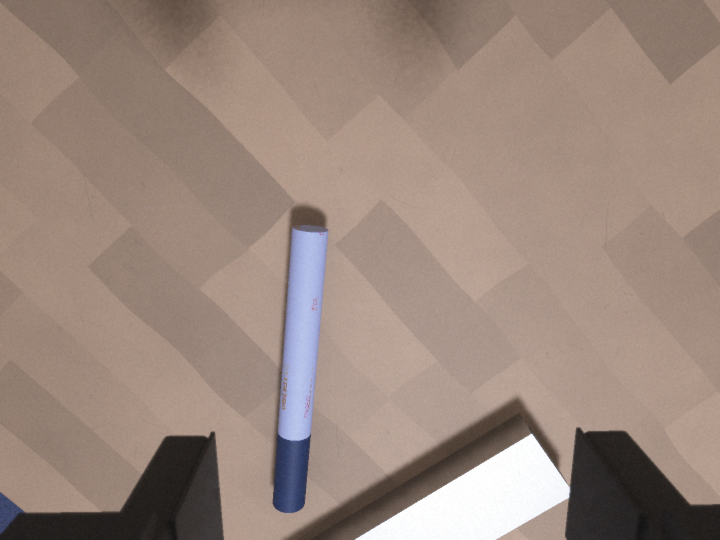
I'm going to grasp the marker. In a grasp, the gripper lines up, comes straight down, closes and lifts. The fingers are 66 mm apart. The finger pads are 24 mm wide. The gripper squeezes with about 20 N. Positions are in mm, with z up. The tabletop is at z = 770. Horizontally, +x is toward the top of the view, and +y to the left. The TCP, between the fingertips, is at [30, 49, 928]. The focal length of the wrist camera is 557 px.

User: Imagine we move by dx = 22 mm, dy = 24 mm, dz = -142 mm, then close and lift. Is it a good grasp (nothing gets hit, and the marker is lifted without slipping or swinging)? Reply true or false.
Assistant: false

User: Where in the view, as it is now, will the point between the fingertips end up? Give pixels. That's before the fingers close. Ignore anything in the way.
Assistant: [315, 228]

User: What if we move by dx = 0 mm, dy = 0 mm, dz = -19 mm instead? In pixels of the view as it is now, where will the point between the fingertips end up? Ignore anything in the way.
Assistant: [389, 432]
